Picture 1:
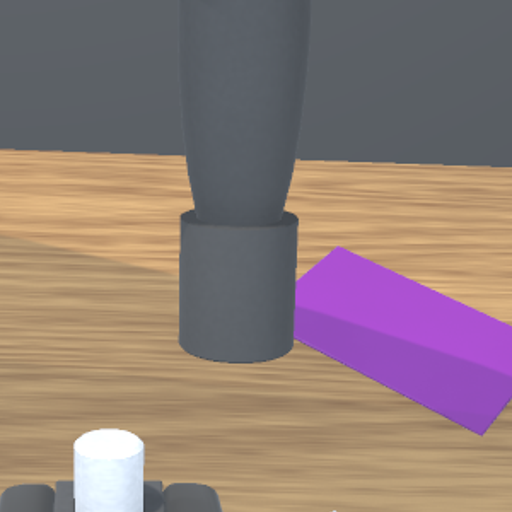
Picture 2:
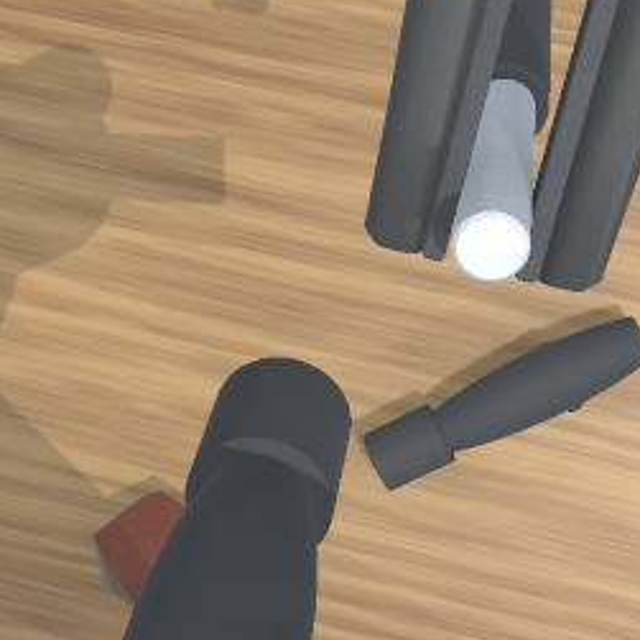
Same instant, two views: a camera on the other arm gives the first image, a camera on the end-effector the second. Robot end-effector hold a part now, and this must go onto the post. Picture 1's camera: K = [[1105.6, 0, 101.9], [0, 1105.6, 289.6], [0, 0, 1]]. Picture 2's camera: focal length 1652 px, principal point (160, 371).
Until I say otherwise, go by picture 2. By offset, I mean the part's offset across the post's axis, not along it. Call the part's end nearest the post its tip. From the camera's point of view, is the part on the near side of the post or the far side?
The far side.
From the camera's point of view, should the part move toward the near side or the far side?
Toward the near side.
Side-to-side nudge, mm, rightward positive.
15.9 mm
